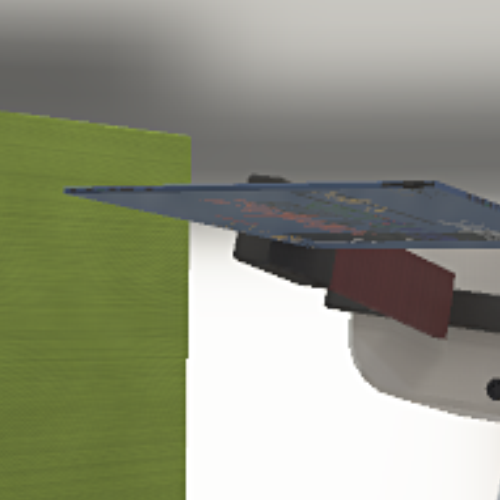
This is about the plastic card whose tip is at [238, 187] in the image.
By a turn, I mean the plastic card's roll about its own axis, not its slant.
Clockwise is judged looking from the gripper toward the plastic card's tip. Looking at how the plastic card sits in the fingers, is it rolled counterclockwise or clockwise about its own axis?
clockwise
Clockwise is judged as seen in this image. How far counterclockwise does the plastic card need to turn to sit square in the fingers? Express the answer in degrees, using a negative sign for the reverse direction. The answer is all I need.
-6
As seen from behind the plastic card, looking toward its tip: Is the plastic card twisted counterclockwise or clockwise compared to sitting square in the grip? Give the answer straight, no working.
clockwise
